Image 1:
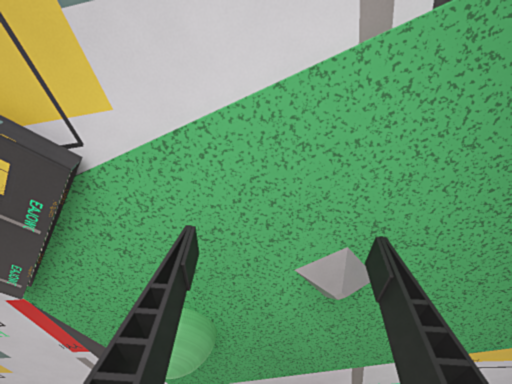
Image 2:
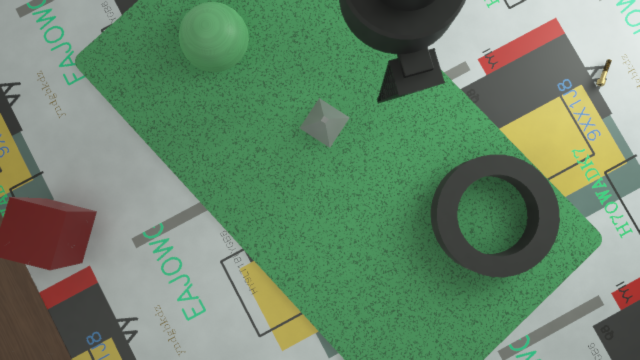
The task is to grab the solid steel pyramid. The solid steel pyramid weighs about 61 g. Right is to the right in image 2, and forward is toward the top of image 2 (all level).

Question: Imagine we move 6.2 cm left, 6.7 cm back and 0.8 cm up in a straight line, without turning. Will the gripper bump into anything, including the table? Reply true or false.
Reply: false
